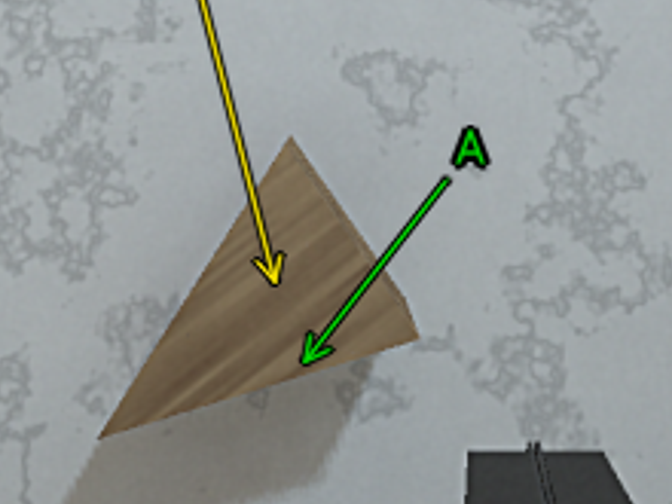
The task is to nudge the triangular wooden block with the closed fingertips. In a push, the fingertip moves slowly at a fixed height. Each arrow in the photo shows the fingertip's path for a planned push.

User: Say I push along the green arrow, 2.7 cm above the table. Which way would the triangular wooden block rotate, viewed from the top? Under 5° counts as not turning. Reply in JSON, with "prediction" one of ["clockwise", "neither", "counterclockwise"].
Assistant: {"prediction": "clockwise"}
